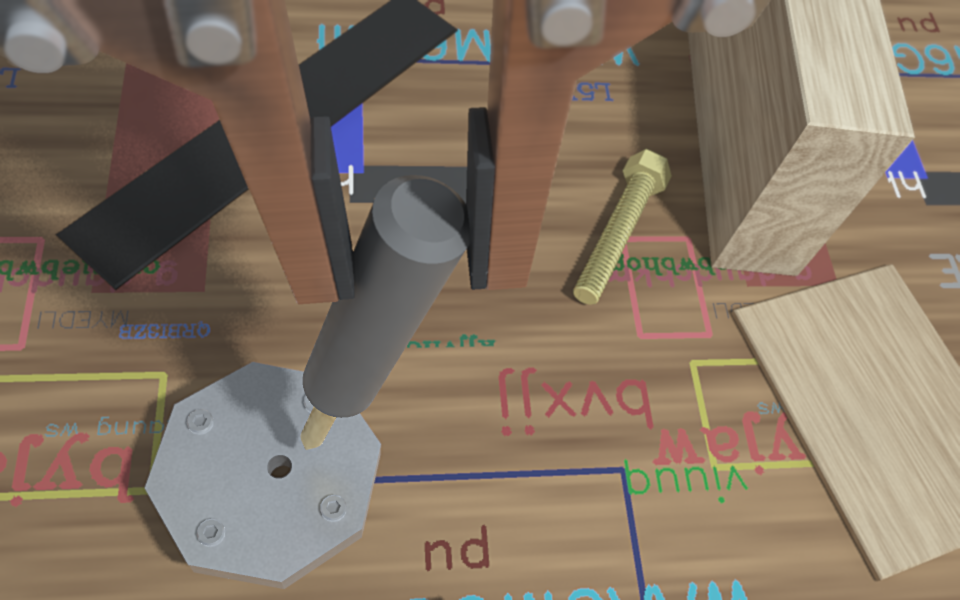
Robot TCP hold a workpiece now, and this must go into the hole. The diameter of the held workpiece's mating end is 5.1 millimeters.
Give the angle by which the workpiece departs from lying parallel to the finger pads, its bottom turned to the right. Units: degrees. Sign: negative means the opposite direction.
-17

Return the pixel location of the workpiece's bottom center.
[306, 448]

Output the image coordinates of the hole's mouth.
[279, 466]

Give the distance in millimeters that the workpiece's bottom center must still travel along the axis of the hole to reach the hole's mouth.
8.2 mm

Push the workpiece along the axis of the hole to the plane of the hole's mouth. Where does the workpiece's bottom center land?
[308, 460]
